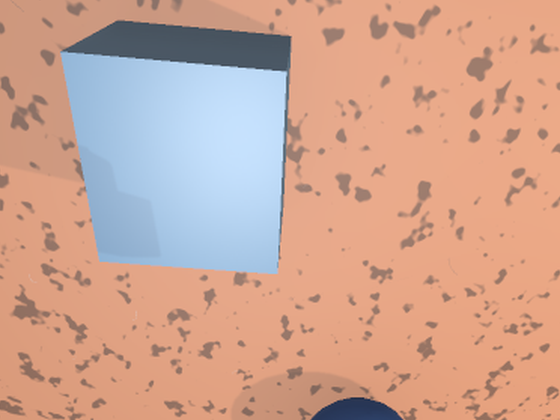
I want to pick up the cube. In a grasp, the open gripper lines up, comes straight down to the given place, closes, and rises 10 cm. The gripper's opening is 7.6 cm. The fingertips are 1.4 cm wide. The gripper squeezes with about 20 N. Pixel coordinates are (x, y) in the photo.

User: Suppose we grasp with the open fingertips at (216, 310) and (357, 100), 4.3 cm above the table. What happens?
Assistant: It slips out as the fingers close.
